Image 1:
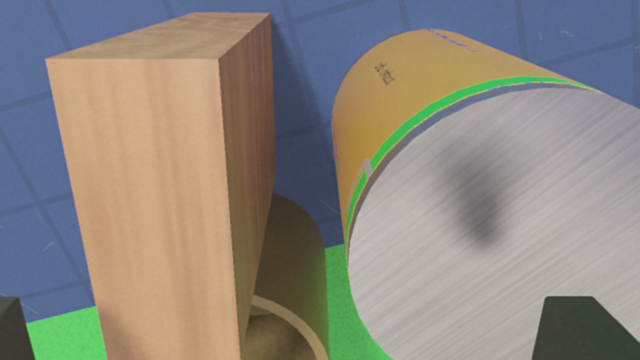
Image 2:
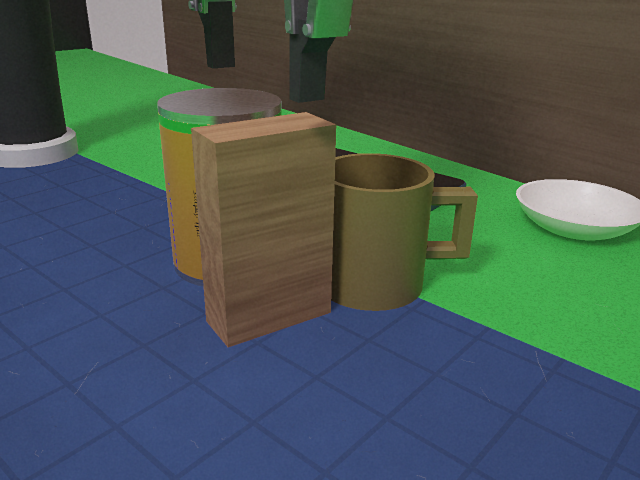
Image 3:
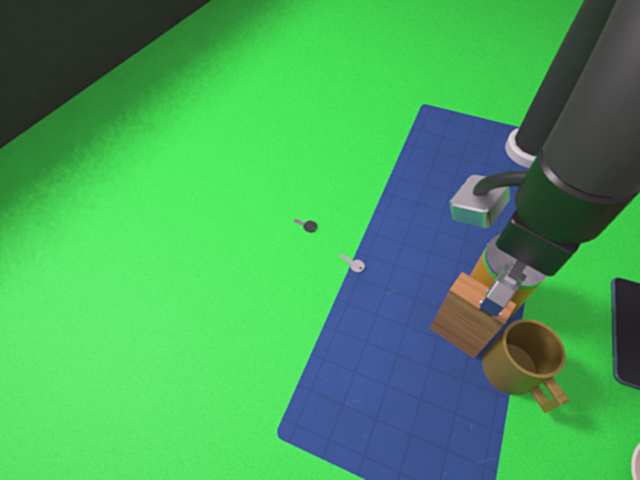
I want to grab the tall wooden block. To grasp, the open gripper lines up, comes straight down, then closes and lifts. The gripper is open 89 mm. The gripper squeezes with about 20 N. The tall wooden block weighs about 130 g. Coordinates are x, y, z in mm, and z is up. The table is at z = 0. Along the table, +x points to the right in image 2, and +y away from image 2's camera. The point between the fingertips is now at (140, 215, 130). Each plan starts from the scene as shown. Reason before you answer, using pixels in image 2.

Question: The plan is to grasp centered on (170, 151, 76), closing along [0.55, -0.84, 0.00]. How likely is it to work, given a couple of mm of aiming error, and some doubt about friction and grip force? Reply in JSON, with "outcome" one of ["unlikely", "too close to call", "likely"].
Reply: Open fingertips: (269, 194) and (372, 262)
Their height above the table: 76 mm
Way in: a finger hits the tall wooden block at (279, 123).
Answer: {"outcome": "unlikely"}

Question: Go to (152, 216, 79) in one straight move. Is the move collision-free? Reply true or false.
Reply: Path of the gripper's tip: (259, 81) to (284, 172)
Height above the table: 130 mm to 79 mm
After 22 mm, a finger hits the can at (218, 101).
Answer: false
